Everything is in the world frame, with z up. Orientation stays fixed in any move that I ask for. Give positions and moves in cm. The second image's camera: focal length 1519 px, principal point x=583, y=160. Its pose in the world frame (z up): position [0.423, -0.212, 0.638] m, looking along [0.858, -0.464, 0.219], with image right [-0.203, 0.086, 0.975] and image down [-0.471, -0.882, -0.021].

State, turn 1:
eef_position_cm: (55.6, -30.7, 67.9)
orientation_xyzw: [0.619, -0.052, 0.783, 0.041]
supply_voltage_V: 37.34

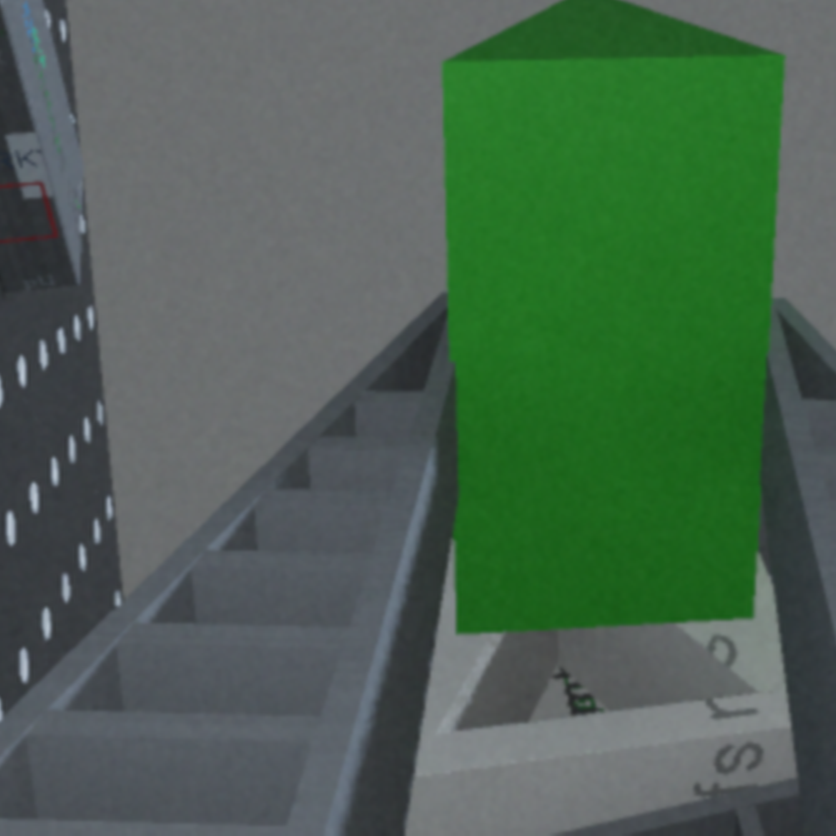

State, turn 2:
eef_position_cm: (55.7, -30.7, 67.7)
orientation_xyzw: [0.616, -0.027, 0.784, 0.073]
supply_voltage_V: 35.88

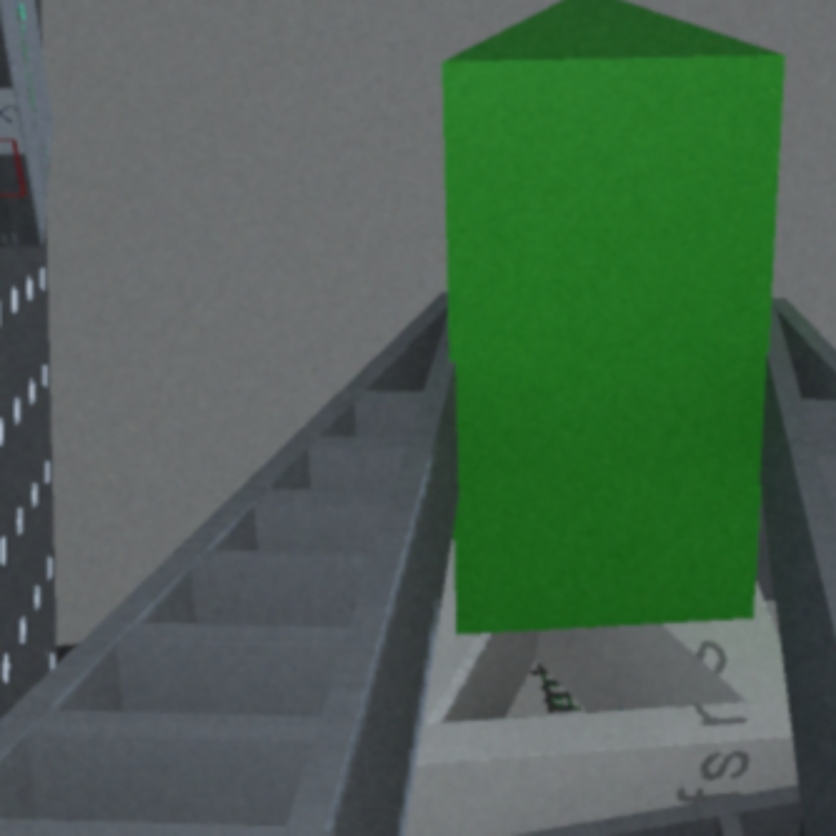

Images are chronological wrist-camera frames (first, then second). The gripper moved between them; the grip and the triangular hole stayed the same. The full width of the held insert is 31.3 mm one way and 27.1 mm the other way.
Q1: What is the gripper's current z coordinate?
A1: 67.7 cm
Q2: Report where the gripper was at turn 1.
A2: (55.6, -30.7, 67.9)
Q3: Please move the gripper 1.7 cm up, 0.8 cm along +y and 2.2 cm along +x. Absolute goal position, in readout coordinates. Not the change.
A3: (57.9, -29.9, 69.4)
